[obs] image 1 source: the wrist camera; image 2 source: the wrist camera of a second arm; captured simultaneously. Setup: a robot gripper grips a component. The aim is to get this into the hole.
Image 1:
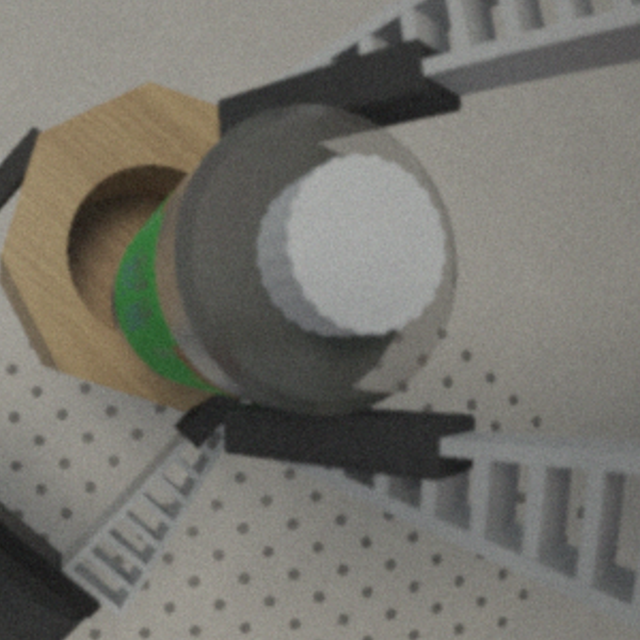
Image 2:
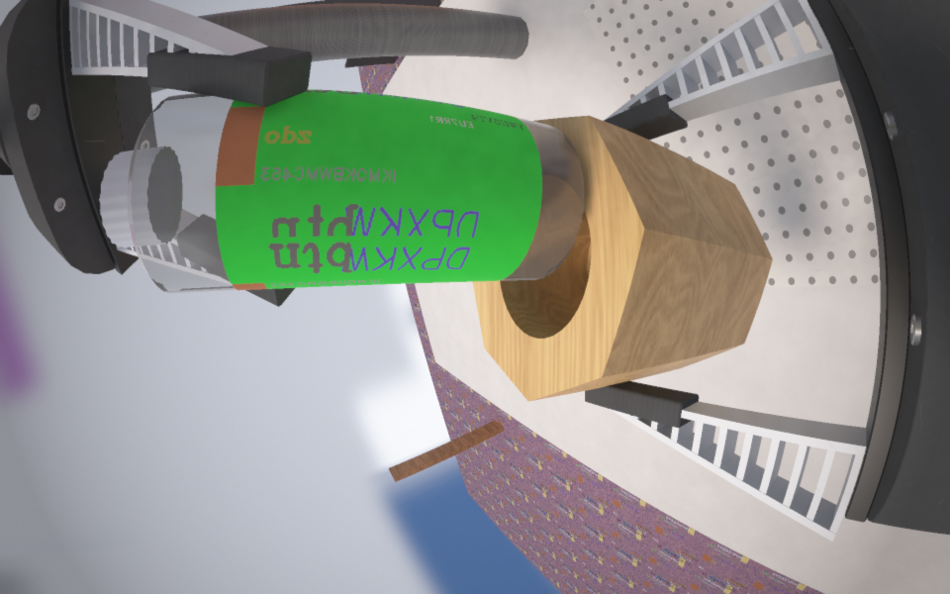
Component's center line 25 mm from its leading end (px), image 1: (217, 291)
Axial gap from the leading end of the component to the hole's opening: 1 mm
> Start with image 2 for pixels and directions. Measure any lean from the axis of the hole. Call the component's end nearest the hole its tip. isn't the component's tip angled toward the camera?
no
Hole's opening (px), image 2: (536, 256)
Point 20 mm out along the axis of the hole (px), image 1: (175, 240)
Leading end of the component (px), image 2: (536, 202)
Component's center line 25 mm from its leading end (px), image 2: (447, 193)
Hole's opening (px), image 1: (156, 252)
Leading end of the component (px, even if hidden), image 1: (193, 298)
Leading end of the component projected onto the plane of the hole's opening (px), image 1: (192, 299)
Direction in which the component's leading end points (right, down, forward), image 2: [0.90, -0.04, 0.43]
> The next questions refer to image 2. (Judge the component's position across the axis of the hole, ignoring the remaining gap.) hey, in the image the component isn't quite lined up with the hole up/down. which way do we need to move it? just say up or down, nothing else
down
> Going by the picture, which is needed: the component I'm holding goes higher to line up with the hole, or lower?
lower
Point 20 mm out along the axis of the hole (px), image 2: (466, 252)
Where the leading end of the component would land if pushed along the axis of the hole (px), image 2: (540, 202)
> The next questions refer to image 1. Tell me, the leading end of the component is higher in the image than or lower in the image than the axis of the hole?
Lower
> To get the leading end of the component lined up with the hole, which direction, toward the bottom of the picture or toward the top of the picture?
Up
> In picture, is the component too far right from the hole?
Yes
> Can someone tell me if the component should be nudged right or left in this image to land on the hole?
It should be nudged left.
